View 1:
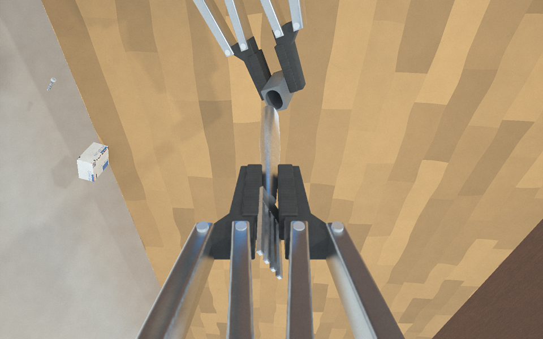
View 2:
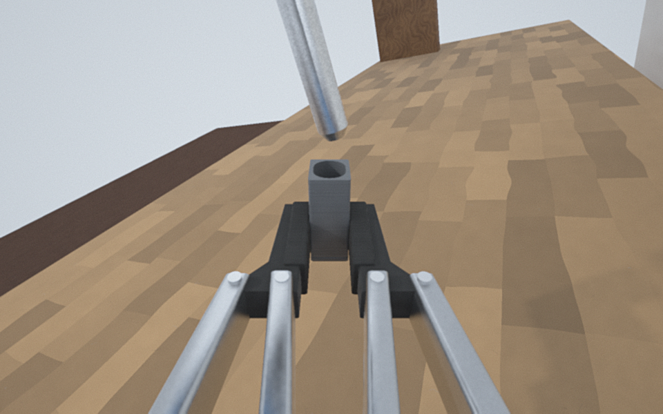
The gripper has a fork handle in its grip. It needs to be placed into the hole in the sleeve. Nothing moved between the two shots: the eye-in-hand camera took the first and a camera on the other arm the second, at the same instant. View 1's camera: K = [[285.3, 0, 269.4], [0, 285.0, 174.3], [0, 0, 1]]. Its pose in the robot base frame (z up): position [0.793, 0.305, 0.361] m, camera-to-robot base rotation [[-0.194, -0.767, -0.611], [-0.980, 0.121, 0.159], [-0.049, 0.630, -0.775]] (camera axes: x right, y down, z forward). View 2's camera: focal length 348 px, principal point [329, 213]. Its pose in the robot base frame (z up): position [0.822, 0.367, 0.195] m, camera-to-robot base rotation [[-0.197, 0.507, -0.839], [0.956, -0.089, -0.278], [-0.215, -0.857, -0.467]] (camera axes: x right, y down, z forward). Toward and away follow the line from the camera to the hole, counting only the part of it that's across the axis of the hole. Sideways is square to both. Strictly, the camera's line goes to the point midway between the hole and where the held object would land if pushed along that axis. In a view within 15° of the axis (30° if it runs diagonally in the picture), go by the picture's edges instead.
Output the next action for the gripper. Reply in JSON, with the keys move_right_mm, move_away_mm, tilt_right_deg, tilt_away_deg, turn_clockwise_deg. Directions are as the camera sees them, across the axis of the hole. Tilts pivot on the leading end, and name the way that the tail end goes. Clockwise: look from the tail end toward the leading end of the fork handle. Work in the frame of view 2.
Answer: {"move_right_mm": -2.2, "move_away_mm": -4.6, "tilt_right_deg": 16, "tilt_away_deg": 0, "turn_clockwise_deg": 5}

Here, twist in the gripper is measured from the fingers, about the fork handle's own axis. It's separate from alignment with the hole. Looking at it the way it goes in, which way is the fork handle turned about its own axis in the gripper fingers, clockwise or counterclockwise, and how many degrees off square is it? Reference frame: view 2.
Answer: 27° counterclockwise
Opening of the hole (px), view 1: [274, 100]
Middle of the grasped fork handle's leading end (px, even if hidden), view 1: [269, 112]
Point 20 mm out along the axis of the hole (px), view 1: [267, 112]
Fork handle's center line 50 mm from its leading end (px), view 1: [269, 144]
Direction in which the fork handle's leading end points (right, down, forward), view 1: [0.00, -0.58, 0.82]
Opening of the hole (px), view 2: [329, 169]
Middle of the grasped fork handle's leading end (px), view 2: [335, 136]
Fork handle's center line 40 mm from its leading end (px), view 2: [302, 23]
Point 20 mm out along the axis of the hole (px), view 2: [329, 118]
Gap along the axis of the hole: 11.6 mm
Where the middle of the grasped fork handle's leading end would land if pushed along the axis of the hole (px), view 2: [335, 164]
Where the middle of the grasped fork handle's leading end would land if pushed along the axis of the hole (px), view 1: [273, 105]
